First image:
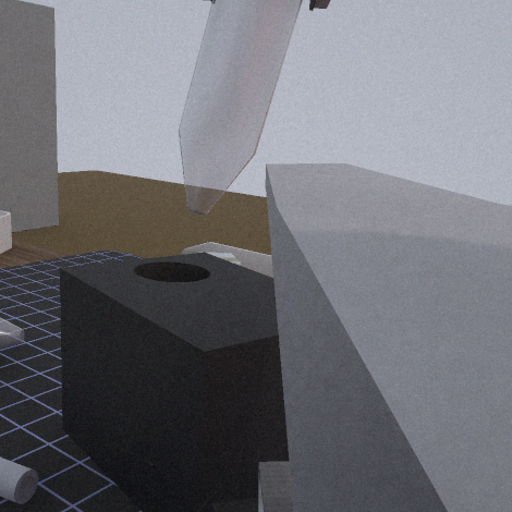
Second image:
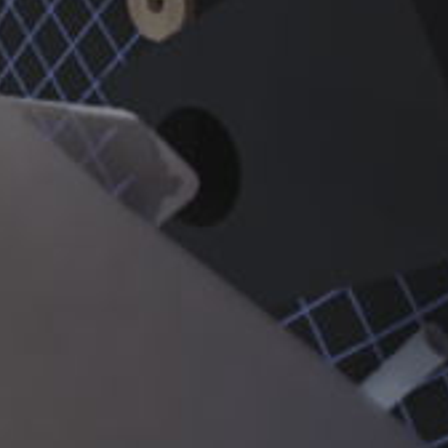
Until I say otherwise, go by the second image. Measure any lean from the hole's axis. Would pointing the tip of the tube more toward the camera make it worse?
No
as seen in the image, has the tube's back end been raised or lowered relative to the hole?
it's been raised.
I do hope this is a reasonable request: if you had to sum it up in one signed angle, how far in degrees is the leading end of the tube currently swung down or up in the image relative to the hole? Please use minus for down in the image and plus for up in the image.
-11°
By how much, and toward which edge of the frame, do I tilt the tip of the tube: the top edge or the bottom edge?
11° toward the top edge
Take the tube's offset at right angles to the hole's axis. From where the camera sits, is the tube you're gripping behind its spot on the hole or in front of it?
In front
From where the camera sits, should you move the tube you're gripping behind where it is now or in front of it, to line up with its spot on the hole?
Behind
